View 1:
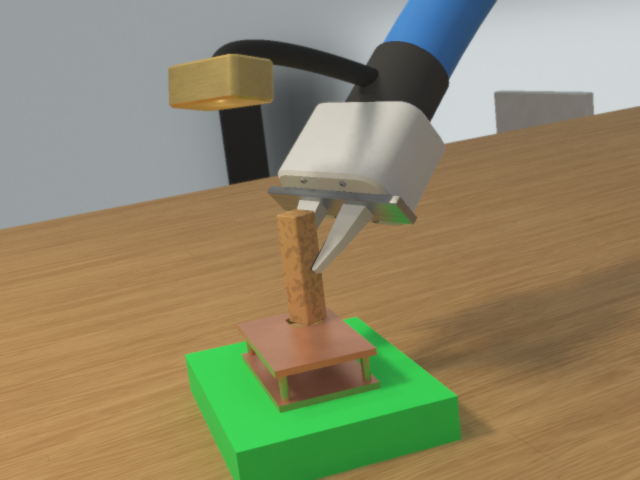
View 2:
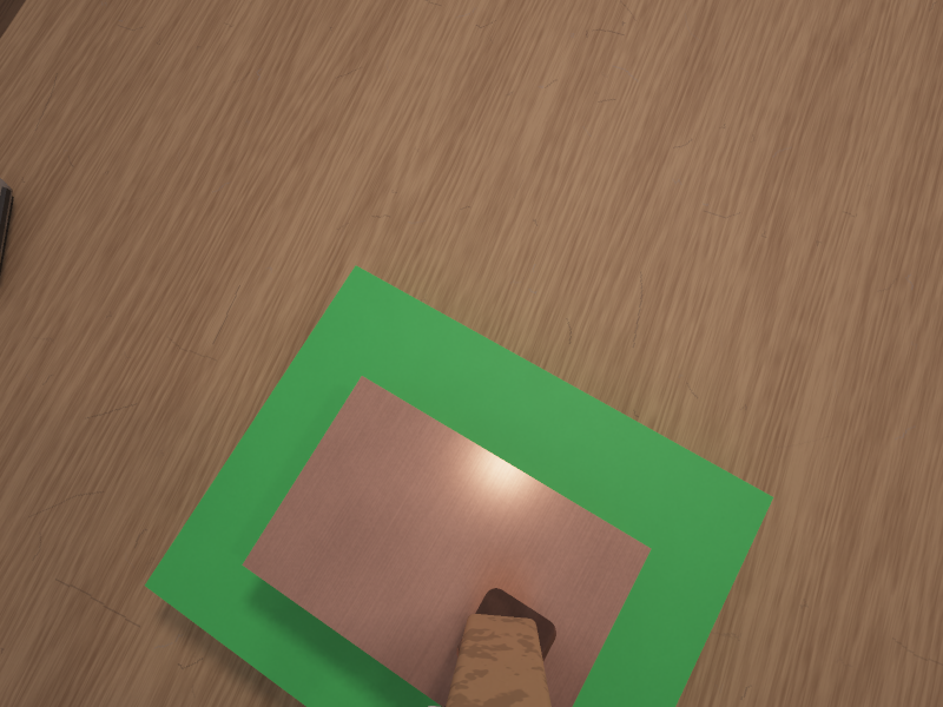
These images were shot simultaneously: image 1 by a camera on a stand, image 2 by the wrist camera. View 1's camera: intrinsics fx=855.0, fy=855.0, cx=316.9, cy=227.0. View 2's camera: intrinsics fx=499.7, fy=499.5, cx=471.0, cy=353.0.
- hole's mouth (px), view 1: (303, 320)
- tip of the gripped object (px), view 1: (308, 319)
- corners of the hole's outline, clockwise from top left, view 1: (284, 319), (314, 313), (324, 321), (293, 328)
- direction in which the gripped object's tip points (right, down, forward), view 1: [0.11, 0.97, 0.22]
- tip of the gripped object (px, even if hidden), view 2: (500, 653)
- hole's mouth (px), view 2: (506, 642)
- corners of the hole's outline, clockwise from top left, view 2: (491, 583), (561, 627), (521, 704), (451, 656)
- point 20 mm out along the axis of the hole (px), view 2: (506, 675)
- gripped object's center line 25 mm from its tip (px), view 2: (498, 700)
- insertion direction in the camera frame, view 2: [0.07, 0.21, 0.98]
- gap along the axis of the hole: 0 mm
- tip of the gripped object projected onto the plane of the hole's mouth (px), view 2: (500, 653)
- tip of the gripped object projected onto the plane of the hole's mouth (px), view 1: (308, 319)

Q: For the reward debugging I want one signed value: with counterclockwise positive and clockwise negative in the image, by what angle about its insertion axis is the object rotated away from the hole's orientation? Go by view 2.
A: 27°

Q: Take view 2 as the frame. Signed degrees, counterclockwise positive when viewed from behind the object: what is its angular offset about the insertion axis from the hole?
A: +27

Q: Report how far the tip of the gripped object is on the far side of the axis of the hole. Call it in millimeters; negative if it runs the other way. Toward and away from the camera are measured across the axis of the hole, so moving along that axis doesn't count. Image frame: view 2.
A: 3

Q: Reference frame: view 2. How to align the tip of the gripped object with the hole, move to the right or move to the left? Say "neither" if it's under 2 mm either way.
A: neither

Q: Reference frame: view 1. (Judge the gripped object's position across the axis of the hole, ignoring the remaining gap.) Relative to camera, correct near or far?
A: Near

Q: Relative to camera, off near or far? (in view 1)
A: Far

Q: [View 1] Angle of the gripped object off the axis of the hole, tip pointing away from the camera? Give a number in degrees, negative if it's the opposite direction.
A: 0
